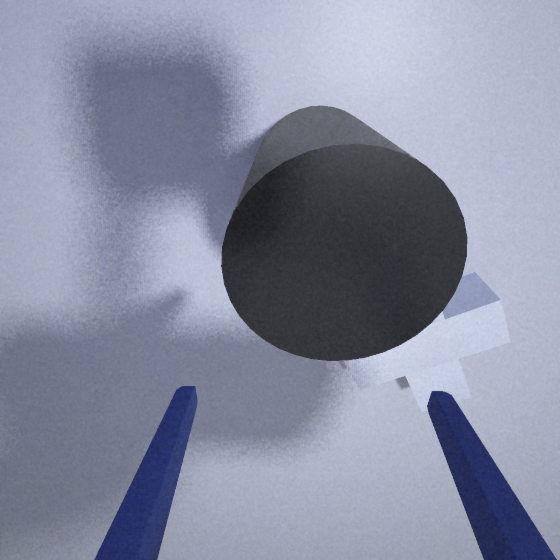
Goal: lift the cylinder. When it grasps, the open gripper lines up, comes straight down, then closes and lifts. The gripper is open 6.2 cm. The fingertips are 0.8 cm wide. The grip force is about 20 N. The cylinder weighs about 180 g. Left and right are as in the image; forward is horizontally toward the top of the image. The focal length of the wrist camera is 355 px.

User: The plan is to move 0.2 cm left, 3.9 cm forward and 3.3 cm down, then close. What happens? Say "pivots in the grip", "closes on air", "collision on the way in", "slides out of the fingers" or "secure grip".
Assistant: collision on the way in
